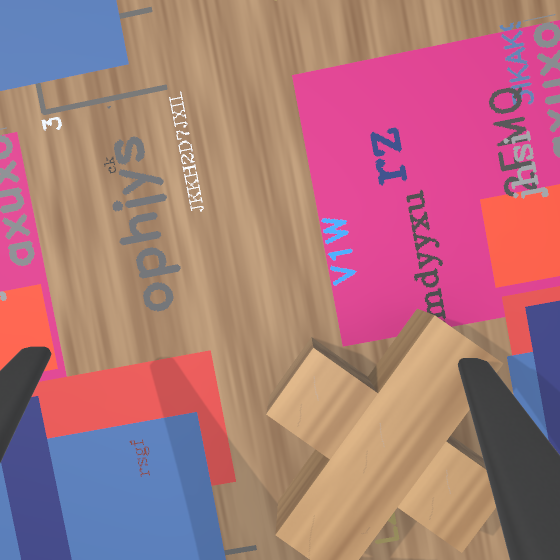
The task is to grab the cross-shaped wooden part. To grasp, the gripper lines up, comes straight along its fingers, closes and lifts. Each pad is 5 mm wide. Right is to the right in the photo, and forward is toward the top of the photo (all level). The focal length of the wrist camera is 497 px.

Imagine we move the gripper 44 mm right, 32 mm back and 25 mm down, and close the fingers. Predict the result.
It's held firmly, and lifts cleanly.

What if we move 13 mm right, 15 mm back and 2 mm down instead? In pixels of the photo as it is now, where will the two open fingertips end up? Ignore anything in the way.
[103, 406] and [507, 418]

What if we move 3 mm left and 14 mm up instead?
[8, 362] and [465, 374]
